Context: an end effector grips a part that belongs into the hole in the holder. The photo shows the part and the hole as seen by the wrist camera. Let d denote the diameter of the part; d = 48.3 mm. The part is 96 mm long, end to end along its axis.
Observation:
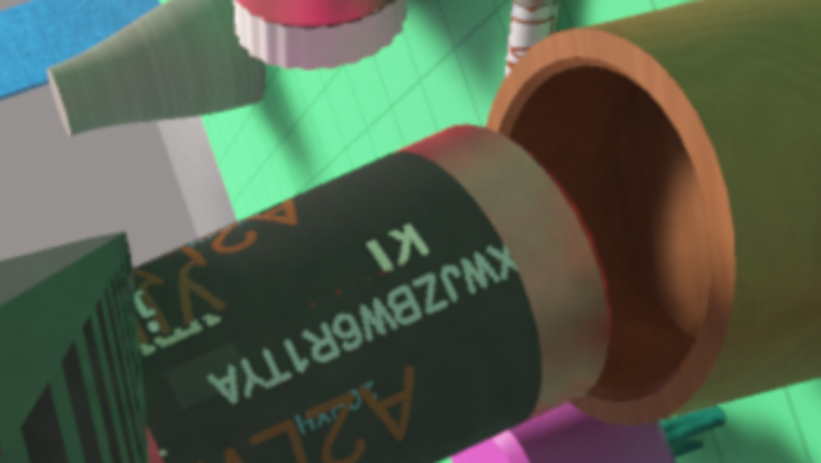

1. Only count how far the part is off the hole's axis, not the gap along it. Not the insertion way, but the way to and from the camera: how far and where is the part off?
6.5 mm too far from the camera
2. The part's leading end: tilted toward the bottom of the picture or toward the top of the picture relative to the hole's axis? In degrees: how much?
Up, 10 deg
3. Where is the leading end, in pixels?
(511, 262)
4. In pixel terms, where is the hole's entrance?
(580, 236)
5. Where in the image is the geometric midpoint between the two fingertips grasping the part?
(141, 398)
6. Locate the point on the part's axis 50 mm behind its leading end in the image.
(234, 388)
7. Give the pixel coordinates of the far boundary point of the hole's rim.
(499, 257)
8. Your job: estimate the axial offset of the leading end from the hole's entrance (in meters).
0.0082 m
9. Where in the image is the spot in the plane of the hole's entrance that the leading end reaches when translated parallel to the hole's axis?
(558, 250)
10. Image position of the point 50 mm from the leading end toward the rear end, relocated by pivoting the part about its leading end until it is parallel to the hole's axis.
(216, 336)
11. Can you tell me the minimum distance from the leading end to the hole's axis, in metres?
0.0066 m
